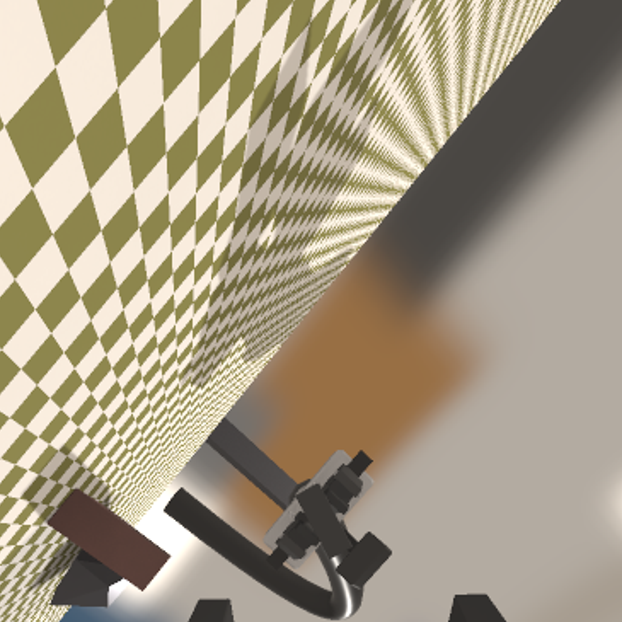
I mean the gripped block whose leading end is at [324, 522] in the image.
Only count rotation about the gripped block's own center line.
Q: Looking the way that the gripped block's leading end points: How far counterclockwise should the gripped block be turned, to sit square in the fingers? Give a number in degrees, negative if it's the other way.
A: -19
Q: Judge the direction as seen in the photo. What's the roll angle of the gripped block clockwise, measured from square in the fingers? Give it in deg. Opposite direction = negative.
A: 19
